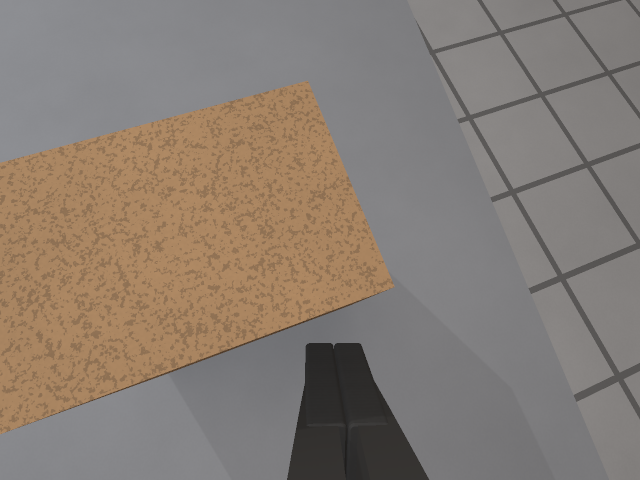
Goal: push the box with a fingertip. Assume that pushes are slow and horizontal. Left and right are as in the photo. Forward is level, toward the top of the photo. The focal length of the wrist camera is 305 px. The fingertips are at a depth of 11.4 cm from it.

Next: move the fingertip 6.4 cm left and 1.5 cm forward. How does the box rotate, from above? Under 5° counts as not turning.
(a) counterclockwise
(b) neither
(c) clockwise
c
